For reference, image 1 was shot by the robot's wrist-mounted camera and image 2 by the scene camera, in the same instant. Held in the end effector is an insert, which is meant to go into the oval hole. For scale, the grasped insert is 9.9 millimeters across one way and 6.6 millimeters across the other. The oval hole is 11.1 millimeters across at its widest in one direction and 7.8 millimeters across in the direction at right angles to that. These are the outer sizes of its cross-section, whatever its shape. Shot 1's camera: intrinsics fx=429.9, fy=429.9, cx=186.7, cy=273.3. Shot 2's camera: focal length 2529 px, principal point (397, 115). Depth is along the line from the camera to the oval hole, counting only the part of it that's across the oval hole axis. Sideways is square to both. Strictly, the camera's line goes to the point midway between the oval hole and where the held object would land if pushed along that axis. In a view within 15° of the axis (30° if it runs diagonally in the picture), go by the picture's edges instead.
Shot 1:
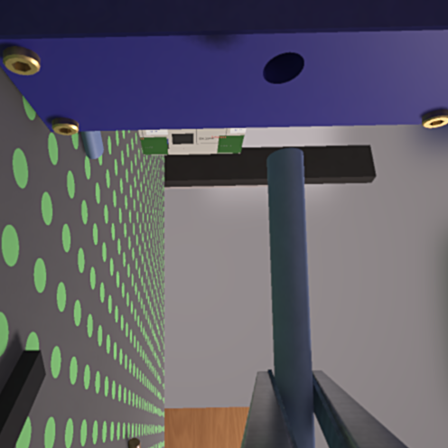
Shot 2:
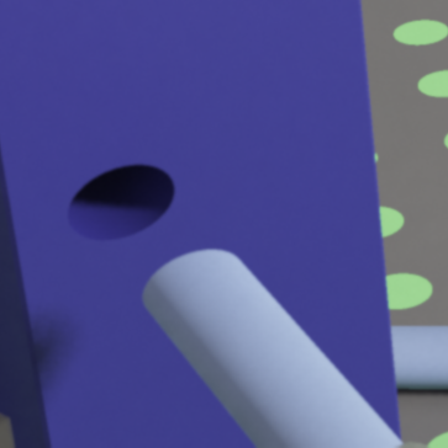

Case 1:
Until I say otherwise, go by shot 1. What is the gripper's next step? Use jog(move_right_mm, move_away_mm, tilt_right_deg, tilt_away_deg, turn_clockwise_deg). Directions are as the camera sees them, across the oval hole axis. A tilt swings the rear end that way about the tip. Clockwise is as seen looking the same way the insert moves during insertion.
jog(0.4, -0.3, 0, 0, 0)

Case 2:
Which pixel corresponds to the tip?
(284, 157)

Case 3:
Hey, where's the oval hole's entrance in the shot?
(283, 69)

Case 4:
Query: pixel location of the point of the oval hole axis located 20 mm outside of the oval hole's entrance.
(287, 169)

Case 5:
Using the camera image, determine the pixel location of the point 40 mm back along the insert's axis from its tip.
(292, 368)

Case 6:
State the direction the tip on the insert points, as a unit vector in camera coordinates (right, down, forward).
[-0.02, -1.00, 0.09]

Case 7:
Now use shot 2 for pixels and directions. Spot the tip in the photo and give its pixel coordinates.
(193, 284)

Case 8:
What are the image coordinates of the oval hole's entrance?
(121, 202)

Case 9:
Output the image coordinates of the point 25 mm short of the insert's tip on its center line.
(305, 417)

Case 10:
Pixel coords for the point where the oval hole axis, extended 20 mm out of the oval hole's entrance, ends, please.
(198, 294)

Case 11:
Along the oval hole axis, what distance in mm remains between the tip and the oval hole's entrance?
17.6 mm

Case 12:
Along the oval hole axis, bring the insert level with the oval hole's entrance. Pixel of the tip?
(125, 204)

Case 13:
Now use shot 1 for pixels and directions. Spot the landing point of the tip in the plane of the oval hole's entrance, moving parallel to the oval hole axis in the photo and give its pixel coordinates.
(281, 70)
